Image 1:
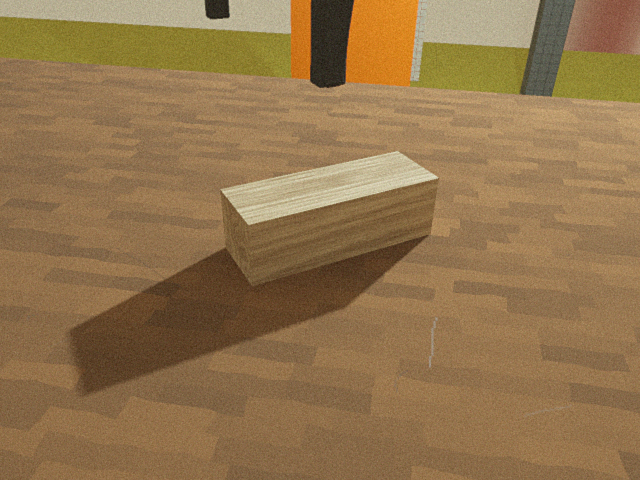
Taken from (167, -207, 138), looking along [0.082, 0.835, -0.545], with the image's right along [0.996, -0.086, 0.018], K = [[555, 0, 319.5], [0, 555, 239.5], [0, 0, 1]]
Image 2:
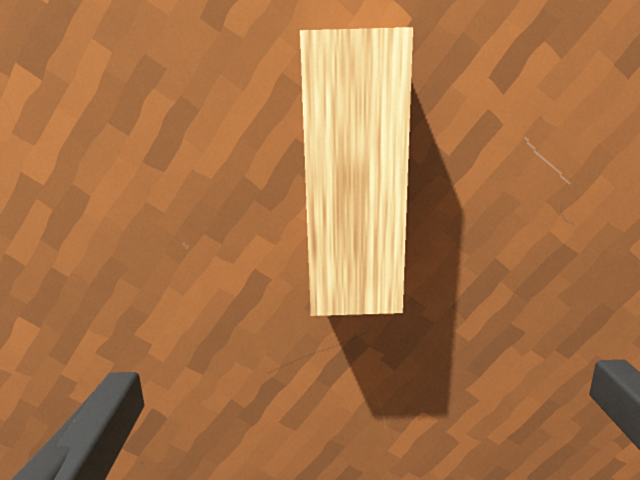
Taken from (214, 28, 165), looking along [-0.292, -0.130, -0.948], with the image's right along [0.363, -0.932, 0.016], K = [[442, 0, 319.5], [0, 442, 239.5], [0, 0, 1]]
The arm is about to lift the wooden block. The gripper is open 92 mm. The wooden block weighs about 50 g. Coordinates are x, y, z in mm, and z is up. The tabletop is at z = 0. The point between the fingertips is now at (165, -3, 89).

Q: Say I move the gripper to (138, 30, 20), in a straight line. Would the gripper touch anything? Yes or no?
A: Yes

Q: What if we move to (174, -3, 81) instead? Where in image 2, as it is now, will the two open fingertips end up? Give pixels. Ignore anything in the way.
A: (166, 332) and (590, 322)

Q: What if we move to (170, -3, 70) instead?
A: (176, 322) and (554, 313)

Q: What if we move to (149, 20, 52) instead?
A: (96, 327) and (415, 319)

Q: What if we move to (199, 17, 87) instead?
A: (82, 200) and (590, 189)

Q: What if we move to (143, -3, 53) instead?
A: (168, 371) and (477, 363)
